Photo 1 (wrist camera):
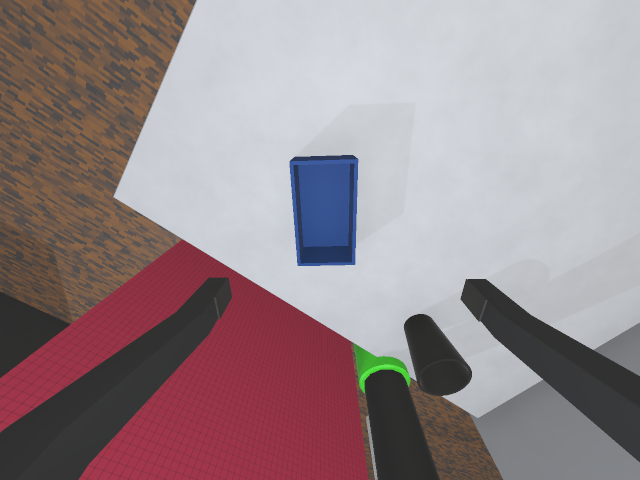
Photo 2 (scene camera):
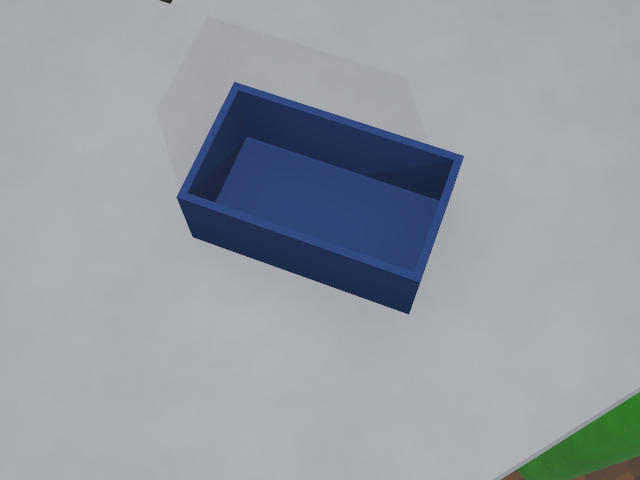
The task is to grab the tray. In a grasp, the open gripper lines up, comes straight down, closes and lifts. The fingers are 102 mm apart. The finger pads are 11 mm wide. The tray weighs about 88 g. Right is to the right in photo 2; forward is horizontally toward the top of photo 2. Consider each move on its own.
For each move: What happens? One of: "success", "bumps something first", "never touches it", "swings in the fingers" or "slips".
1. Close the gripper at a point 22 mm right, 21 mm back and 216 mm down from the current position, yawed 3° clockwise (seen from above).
success
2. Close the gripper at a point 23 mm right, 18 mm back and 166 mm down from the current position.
never touches it
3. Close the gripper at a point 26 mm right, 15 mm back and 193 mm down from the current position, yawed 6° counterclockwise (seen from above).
success
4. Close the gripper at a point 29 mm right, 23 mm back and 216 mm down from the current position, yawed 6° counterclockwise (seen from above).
success
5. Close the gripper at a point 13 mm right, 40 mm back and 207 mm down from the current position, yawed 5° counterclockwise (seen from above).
bumps something first
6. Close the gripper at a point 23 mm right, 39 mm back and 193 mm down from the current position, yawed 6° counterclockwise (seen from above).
bumps something first
